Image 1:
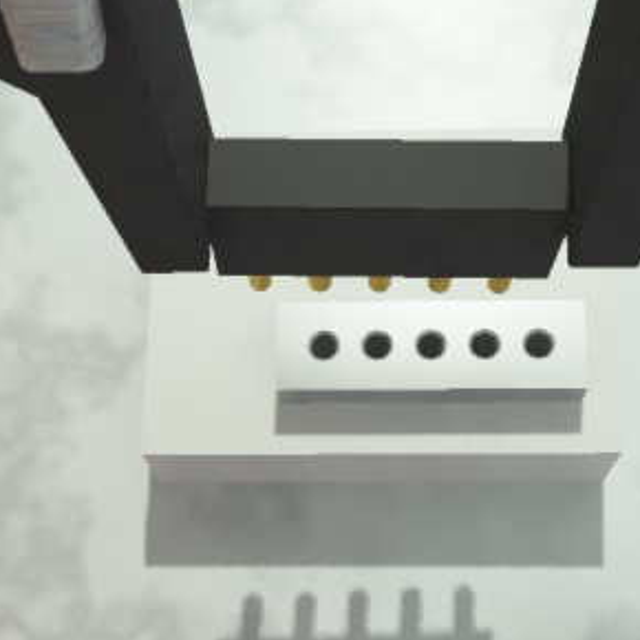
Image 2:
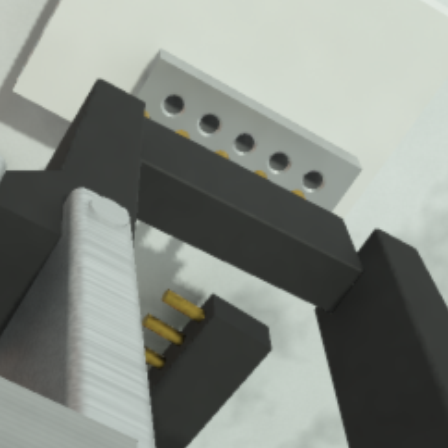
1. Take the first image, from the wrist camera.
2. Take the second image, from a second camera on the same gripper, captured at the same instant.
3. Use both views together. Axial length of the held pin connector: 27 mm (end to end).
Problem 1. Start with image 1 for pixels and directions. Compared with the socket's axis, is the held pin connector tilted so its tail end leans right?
yes
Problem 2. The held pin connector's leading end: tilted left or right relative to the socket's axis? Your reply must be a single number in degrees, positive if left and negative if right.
3
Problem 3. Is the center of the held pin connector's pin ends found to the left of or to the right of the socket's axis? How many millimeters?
7.6 mm left
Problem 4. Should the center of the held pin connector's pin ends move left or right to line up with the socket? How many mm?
7.6 mm right
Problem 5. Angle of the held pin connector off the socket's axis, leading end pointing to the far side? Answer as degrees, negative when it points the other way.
0
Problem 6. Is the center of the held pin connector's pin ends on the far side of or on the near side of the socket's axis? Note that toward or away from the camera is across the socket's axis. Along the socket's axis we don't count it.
far side
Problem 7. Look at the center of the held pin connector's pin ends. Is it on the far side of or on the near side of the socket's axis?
far side
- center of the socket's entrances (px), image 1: (430, 344)
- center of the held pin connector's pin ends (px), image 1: (379, 282)
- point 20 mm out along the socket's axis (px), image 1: (436, 285)
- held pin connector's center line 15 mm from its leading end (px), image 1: (384, 227)
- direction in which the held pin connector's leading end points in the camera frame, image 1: [0.00, 0.26, 0.97]
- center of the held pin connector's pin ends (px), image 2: (220, 158)
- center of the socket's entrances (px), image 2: (244, 144)
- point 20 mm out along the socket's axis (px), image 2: (252, 189)
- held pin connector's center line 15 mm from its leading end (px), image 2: (228, 199)
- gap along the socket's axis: 17.9 mm
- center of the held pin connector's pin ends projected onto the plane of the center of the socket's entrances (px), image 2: (215, 119)
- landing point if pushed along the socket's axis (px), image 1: (380, 335)
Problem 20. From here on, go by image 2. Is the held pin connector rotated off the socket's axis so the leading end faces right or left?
left
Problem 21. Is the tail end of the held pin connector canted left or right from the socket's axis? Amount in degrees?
2° right
